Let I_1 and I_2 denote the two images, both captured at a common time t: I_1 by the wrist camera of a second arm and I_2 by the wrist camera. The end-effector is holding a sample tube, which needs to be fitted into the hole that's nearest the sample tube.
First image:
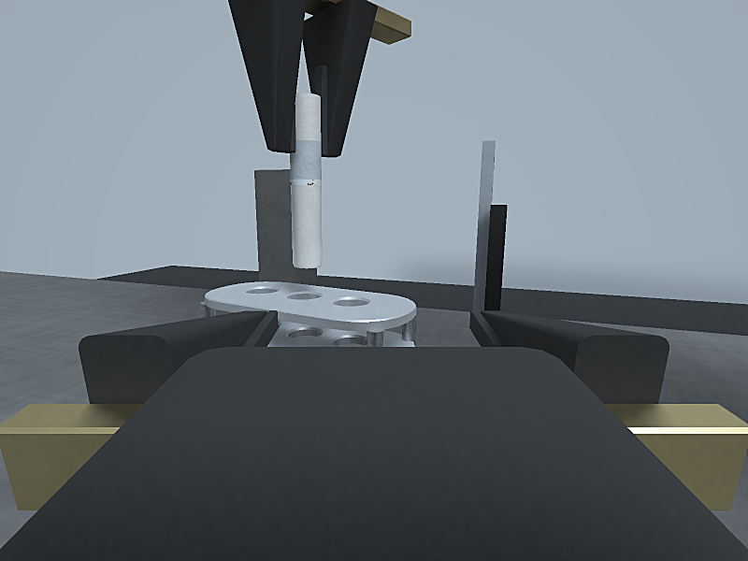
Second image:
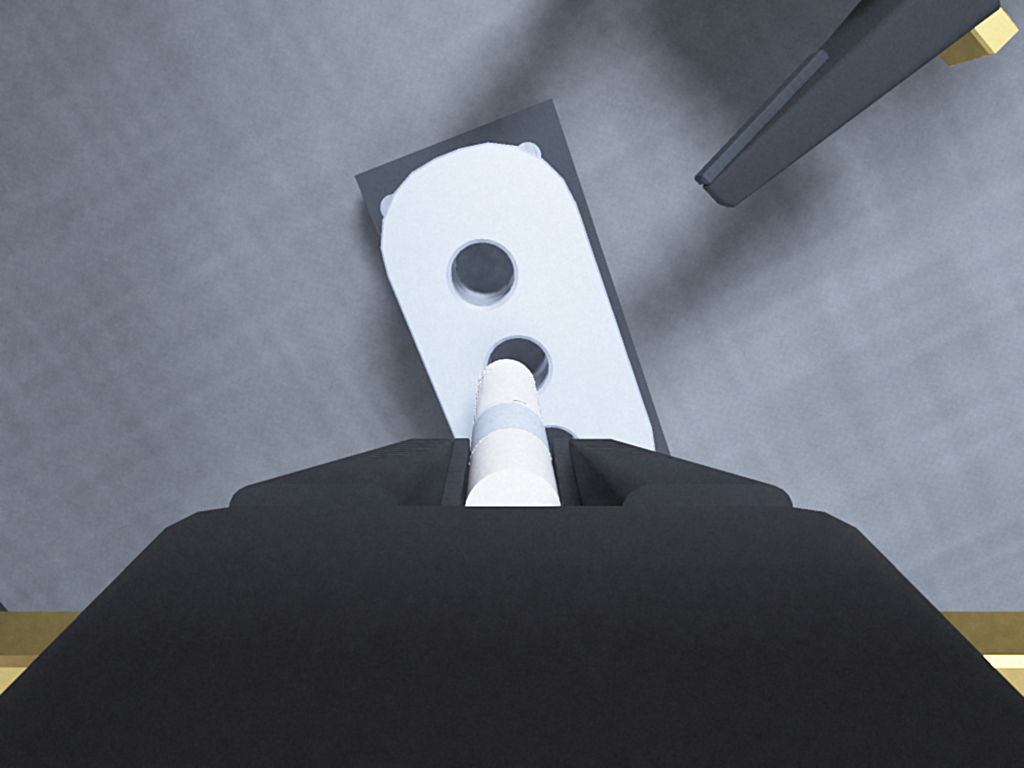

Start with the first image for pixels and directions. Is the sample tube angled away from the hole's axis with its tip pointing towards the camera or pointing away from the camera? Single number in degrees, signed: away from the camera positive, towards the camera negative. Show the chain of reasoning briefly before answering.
Tip at [307, 266]
50 mm back along its center line: [305, 119]
If it were straight, that would be at [304, 120]
The difference has a component of 1.2 px towards the camera
At about 0.59 px/mm, that's 1.2 / 0.59 = 2.0 mm
Its back end leans asin(2.0 / 50) = 2° that way, so its tip points away from the camera
=> 2
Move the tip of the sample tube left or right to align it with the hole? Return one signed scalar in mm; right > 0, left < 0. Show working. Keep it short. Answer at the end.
Tip at [307, 266], hole at [303, 295]
Gap along the axis ≈ 10.5 mm
Pushed straight in, it lands at [308, 294]
Its miss has a component of 4.5 px right
Scale that way ≈ 2.77 px/mm
Offset = 4.5 / 2.77 = 1.6 mm
=> -1.6
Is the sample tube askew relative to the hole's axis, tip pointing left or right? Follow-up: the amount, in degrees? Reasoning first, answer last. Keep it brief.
Tip at [307, 266]
50 mm back along its center line: [305, 119]
If it were straight, that would be at [304, 120]
The difference has a component of 0.7 px right
At about 3.01 px/mm, that's 0.7 / 3.01 = 0.2 mm
Its back end leans asin(0.2 / 50) = 0° that way
=> 0 deg
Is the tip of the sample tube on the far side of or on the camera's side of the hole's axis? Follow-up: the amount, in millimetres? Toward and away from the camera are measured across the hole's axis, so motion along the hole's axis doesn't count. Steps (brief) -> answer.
The first image: tip at [307, 266], hole at [303, 295]
The second image: tip at [506, 386], hole at [518, 369]
Let g be the gap along the axis, d the offset away from the first image's camera, and s the offset to the right in the first image
s ≈ 1.6 mm
In the first image it looks 10.6 mm out along the axis: 0.98 g + 0.22 d = 10.6
In the second image it looks 3.1 mm out along the axis: 0.26 g + 0.79 d - 0.56 s = 3.1
Solving: g = 10.5 mm, d = 1.6 mm
=> far side, 1.6 mm
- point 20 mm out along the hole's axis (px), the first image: [302, 240]
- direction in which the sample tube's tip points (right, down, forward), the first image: [-0.02, 0.97, 0.23]
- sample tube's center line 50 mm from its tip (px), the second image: [511, 489]
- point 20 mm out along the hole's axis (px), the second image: [519, 399]
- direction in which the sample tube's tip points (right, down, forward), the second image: [-0.02, -0.24, 0.97]
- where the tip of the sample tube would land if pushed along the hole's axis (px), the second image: [506, 371]
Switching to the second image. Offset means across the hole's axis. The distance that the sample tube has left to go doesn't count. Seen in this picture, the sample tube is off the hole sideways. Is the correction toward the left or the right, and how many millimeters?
Toward the right, 2.3 mm
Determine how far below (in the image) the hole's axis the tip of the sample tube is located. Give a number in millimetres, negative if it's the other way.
0.5
